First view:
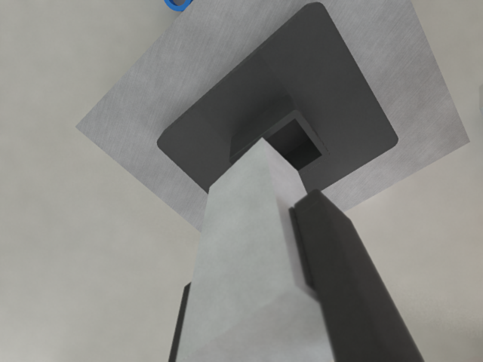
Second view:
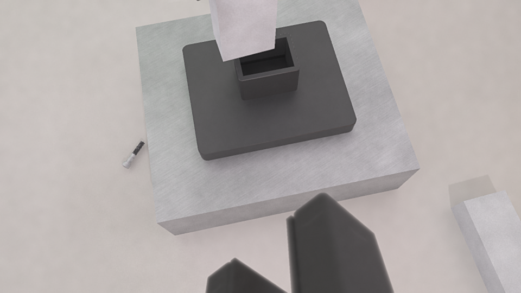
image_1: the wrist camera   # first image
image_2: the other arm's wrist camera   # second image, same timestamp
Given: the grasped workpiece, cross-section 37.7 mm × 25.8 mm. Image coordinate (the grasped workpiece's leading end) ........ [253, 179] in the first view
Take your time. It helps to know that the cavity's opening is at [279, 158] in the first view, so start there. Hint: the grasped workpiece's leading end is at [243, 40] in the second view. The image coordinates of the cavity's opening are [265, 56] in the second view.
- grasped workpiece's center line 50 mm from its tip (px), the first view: [259, 245]
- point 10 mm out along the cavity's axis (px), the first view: [281, 166]
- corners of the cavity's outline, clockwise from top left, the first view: [236, 161], [295, 118], [322, 155], [265, 192]
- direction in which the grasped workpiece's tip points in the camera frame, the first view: [-0.01, -0.47, 0.88]
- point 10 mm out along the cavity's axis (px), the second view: [264, 48]
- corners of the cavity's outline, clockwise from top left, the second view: [236, 46], [286, 36], [294, 66], [243, 76]
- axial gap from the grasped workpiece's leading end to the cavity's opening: 15.1 mm
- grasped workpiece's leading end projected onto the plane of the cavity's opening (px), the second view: [245, 53]
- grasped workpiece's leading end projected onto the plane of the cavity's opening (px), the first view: [252, 165]
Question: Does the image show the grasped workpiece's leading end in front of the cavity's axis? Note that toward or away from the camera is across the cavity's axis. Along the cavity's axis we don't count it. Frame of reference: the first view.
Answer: no
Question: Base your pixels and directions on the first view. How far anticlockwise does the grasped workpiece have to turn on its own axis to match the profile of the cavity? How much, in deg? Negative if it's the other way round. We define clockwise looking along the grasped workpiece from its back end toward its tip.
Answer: -6
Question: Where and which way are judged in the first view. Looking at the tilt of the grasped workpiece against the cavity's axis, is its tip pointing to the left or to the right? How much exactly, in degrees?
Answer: left, 1 deg
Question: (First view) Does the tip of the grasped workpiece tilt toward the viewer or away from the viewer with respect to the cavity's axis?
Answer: away
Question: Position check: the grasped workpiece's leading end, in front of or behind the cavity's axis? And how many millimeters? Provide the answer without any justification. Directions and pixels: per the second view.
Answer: behind, 3.8 mm
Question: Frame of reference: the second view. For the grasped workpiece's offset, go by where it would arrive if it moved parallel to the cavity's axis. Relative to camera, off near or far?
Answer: Far
